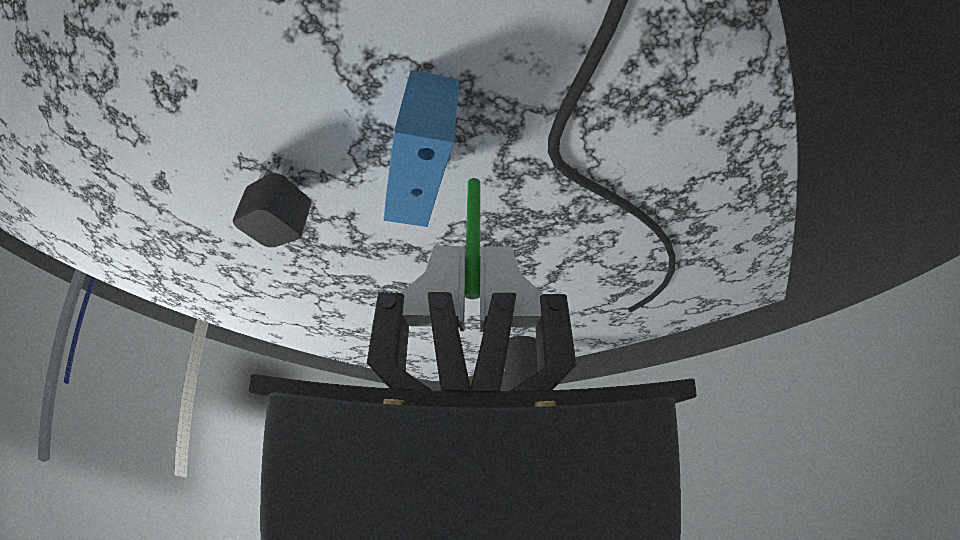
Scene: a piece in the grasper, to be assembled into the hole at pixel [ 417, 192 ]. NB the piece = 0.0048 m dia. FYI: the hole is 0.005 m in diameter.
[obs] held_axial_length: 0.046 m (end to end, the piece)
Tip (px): [474, 182]
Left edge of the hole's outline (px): [411, 192]
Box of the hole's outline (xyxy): [411, 189, 422, 196]
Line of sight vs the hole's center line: 51 degrees
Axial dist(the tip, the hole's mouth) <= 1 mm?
No
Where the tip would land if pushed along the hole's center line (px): [474, 158]
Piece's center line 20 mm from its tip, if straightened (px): [473, 226]
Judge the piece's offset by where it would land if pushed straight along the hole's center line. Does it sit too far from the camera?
No.
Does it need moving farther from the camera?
Yes.
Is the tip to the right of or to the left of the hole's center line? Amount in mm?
Right, 22.7 mm
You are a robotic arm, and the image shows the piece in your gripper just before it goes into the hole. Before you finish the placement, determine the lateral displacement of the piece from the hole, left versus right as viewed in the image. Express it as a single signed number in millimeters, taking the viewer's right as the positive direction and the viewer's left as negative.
+22.7 mm
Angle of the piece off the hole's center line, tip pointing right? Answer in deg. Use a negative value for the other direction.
0
